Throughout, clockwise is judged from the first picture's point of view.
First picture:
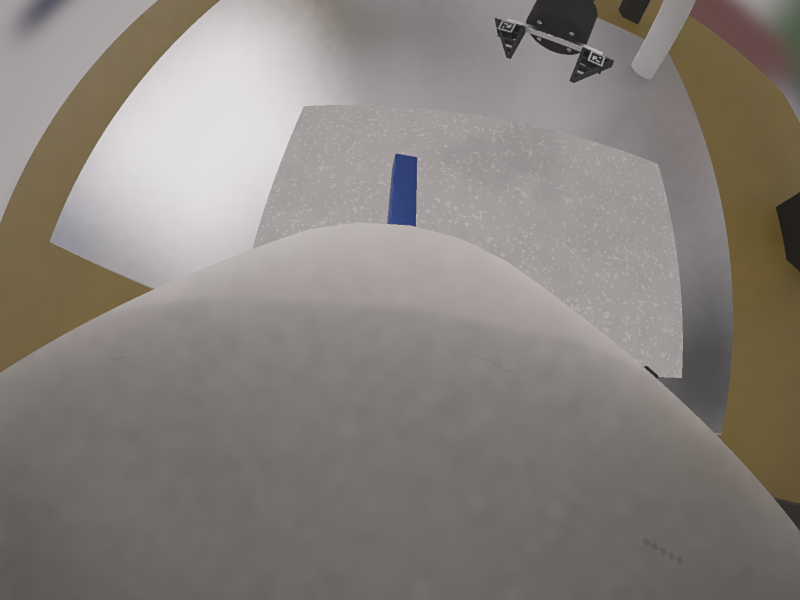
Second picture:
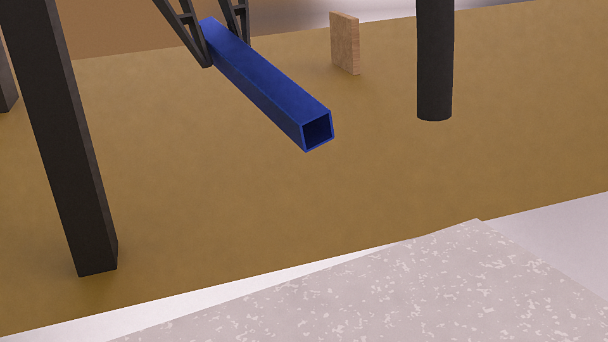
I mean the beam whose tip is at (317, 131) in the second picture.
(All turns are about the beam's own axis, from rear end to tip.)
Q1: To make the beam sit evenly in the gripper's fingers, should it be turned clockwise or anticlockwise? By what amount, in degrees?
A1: Anticlockwise, 13°
